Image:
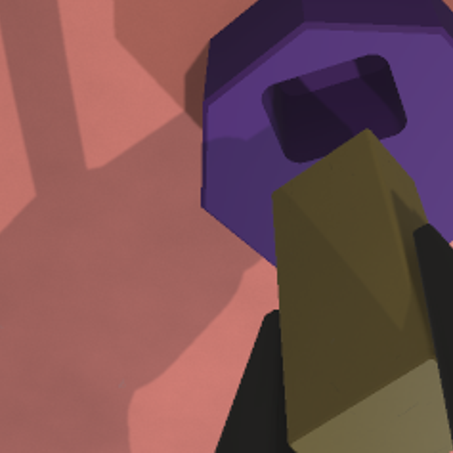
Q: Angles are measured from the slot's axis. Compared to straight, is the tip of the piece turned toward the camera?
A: No
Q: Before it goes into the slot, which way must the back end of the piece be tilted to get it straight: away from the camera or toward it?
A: The back end must be tilted 3° away from the camera.
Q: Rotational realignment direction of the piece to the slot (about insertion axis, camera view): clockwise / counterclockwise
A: clockwise
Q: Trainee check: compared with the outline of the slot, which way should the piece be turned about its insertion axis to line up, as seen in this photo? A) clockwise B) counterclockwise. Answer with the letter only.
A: A
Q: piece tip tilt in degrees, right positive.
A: -2
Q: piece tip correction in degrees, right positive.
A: 2
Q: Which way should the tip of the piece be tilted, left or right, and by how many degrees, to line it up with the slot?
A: Right, 2 degrees
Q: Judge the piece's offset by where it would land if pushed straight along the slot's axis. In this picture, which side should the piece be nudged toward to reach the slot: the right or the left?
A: It should be nudged toward the right.
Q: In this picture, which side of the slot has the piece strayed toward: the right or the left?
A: It has strayed toward the left.
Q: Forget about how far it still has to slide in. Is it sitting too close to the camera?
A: Yes
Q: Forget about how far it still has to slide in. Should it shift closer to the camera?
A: No
